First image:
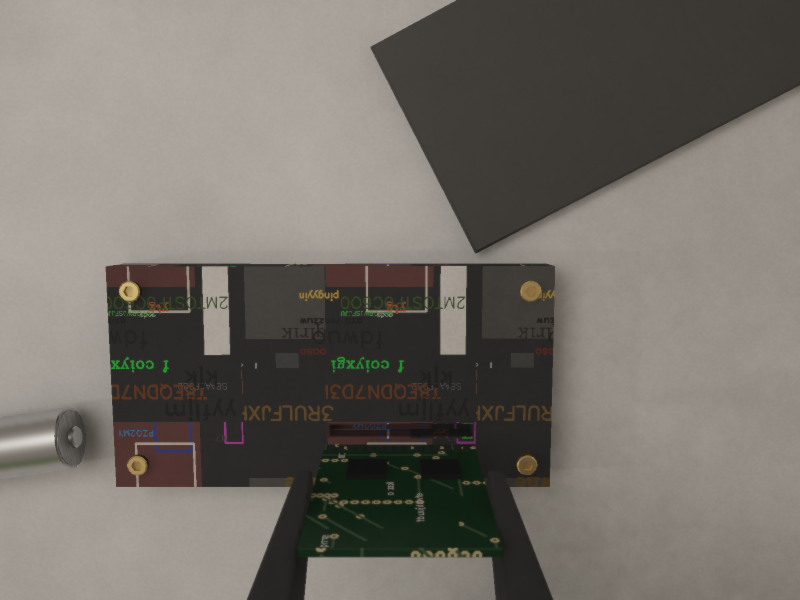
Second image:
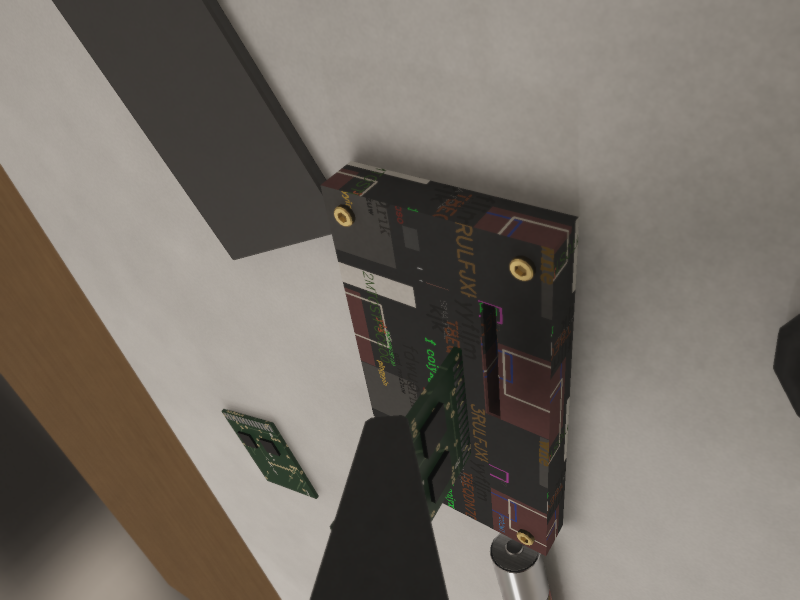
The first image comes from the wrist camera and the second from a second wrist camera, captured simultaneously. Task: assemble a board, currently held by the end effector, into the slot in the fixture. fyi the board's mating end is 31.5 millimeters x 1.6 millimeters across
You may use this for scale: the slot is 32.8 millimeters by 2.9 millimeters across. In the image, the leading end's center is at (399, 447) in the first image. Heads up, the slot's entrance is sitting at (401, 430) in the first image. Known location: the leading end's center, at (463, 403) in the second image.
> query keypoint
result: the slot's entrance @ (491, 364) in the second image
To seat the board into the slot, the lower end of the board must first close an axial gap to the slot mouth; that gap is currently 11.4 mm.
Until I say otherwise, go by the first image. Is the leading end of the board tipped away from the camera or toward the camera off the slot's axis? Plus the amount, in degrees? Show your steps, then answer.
If it were straight, the board would be seen about 19° from end-on
It's seen about 23° from end-on
Its tail end leans 23 - 19 = 4° away from the camera, so its leading end points toward the camera
Answer: Toward, 4°

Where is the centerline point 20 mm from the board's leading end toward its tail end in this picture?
(399, 490)

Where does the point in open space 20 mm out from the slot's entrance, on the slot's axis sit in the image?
(401, 461)

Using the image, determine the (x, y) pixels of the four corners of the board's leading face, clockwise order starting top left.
(325, 443), (474, 443), (474, 451), (325, 451)

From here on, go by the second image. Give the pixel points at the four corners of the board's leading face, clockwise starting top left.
(454, 345), (462, 348), (471, 453), (464, 450)

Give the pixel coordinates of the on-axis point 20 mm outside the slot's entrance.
(440, 432)

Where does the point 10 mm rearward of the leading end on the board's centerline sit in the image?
(440, 440)

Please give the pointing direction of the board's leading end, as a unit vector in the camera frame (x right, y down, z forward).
[0.50, -0.61, 0.62]

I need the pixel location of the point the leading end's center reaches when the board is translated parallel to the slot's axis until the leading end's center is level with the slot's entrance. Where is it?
(491, 365)

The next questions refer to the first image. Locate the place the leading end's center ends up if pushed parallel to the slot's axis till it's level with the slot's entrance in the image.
(399, 431)
